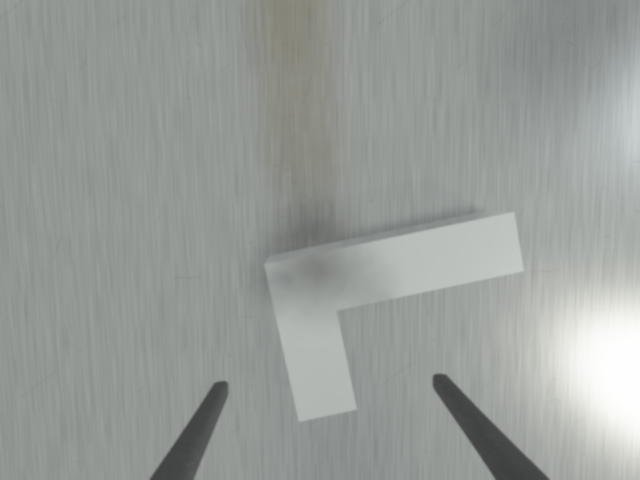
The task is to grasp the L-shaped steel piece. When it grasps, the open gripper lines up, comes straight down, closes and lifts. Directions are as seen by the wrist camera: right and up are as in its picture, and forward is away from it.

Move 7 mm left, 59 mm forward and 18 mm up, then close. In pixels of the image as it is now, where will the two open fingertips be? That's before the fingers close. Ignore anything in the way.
[239, 306] and [385, 302]

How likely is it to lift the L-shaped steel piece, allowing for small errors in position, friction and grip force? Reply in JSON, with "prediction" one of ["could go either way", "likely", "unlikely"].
{"prediction": "could go either way"}
